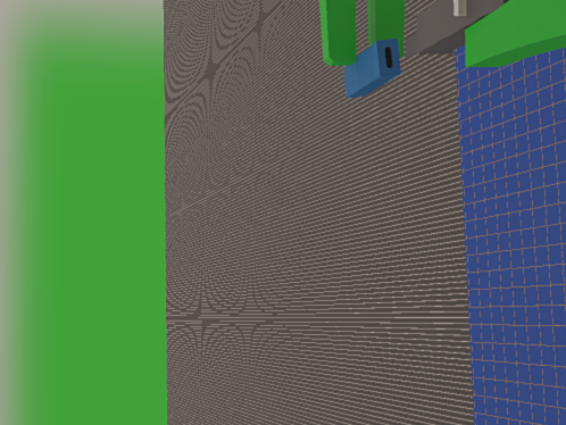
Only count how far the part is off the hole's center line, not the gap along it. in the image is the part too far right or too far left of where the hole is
too far right
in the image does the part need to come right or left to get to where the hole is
left
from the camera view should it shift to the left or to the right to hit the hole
to the left
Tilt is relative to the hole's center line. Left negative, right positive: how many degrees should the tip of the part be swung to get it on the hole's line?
4°
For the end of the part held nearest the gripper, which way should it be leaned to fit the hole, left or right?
left
